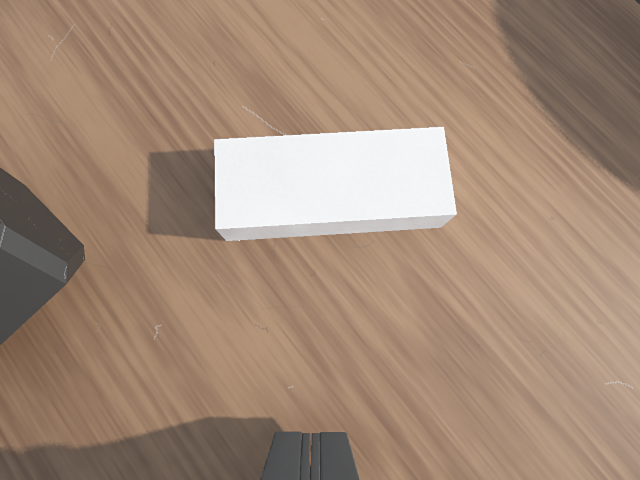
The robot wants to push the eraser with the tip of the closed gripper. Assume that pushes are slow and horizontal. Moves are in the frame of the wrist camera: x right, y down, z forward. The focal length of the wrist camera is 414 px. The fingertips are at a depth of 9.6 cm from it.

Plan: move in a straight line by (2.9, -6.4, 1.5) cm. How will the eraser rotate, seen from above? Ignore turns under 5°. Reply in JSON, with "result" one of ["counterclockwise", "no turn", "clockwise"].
{"result": "counterclockwise"}

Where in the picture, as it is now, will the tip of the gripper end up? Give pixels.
(419, 189)

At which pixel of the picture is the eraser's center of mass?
(332, 185)

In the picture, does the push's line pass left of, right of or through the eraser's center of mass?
Right of it
